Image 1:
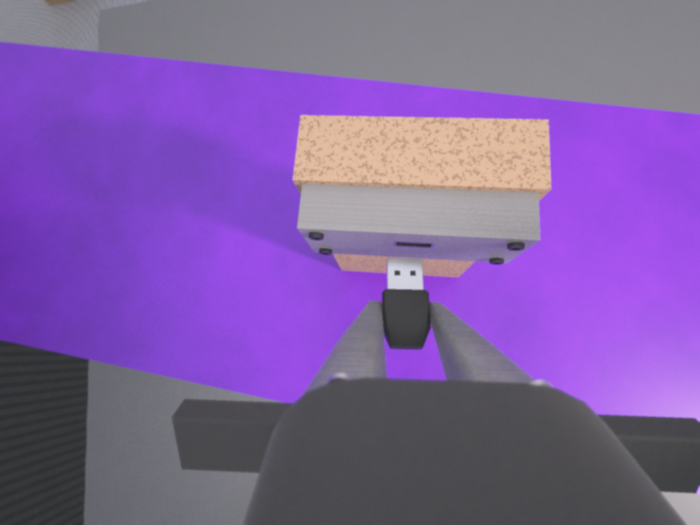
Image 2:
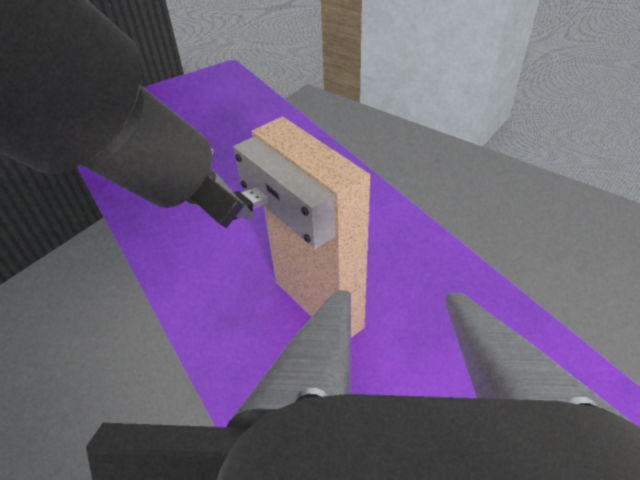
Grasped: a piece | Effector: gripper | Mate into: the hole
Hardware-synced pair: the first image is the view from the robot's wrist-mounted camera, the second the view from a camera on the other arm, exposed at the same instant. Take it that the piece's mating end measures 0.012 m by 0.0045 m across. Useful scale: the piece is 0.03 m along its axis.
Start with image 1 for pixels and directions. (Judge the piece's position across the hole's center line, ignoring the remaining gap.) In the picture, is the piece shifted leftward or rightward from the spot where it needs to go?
It's shifted leftward.
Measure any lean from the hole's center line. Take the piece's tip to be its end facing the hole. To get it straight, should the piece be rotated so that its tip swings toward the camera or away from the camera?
Toward the camera
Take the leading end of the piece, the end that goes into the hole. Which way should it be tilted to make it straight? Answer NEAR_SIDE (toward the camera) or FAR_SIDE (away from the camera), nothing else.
NEAR_SIDE
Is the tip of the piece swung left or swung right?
It's swung left.
